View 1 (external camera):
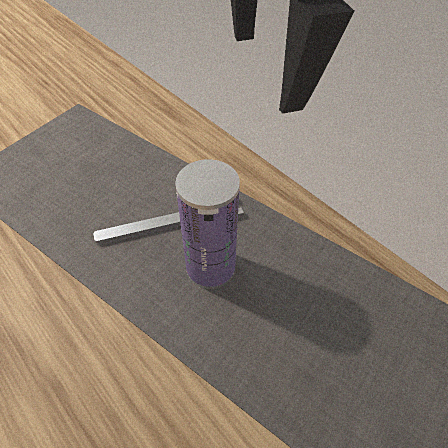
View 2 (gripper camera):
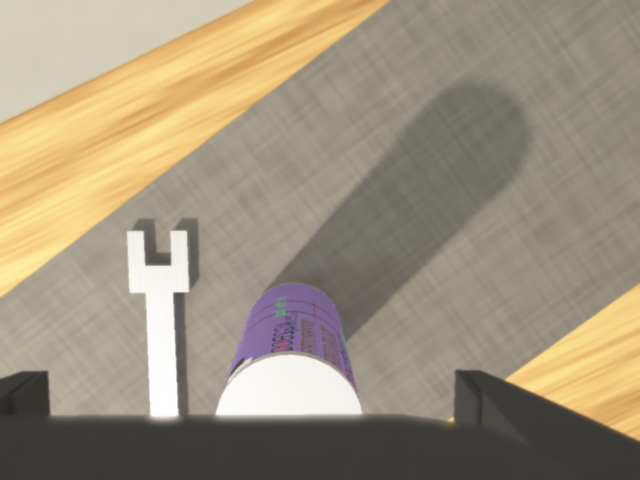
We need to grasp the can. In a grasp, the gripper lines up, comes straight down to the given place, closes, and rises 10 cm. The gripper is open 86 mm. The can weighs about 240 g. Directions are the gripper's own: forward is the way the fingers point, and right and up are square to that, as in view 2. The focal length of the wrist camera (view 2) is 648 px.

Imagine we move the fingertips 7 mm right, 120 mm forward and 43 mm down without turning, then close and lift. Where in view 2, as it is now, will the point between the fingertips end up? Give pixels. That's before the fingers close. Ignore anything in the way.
(294, 392)

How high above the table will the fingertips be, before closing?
102 mm

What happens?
It's held firmly, and lifts cleanly.

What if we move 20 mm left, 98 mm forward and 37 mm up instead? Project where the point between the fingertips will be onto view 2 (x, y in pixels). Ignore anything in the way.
(217, 199)

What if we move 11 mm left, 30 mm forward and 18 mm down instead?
(219, 423)
